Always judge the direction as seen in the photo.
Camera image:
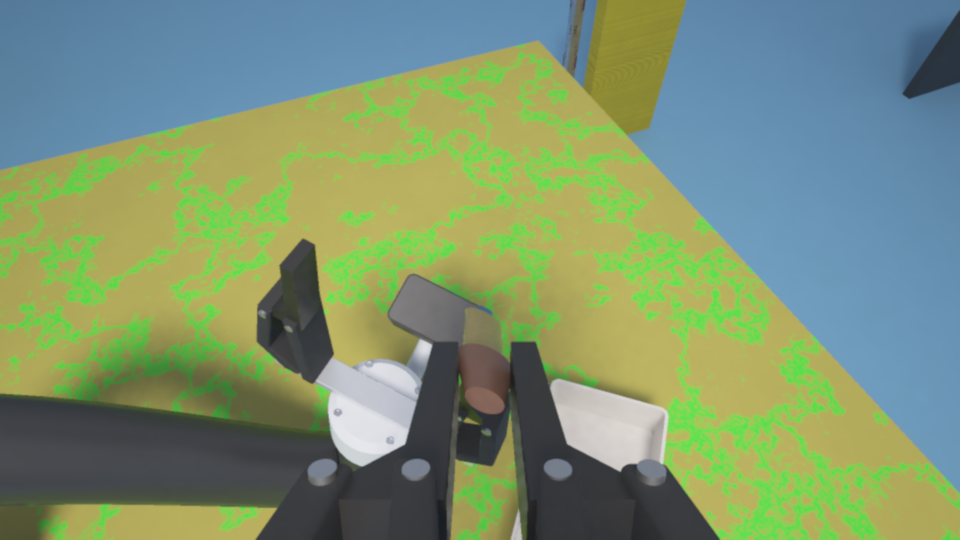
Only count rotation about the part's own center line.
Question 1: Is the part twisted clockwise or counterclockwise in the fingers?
Clockwise

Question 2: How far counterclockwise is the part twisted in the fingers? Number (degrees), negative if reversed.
-31

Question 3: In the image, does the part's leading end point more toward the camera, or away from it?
Away
